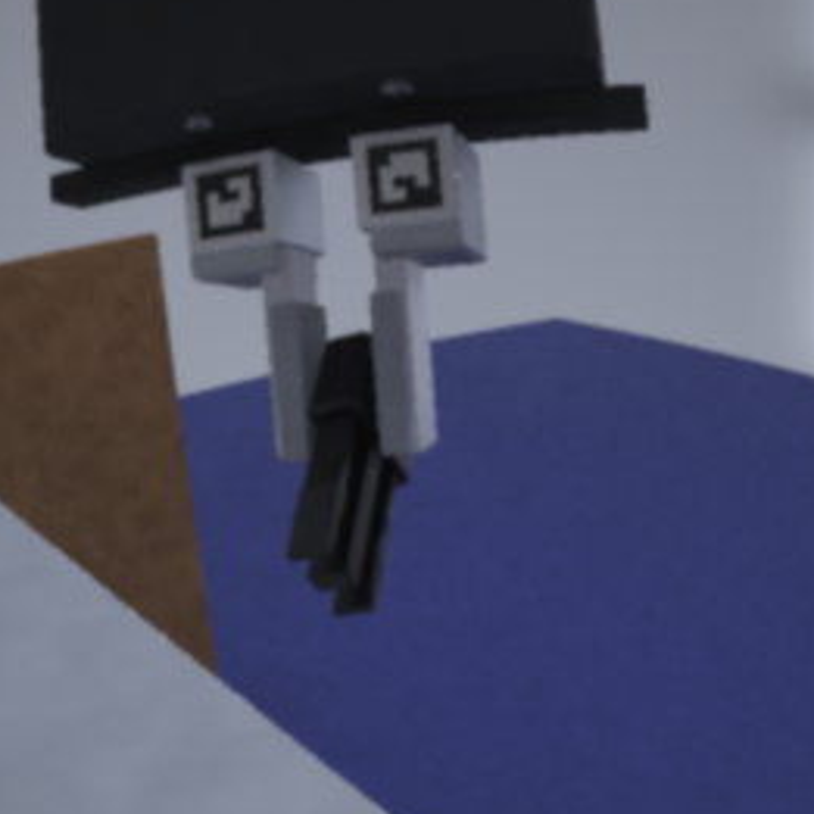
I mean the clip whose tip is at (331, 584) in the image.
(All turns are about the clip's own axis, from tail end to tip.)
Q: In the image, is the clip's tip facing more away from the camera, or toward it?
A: Toward
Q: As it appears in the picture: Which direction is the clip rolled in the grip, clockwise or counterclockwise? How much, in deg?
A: 11° counterclockwise
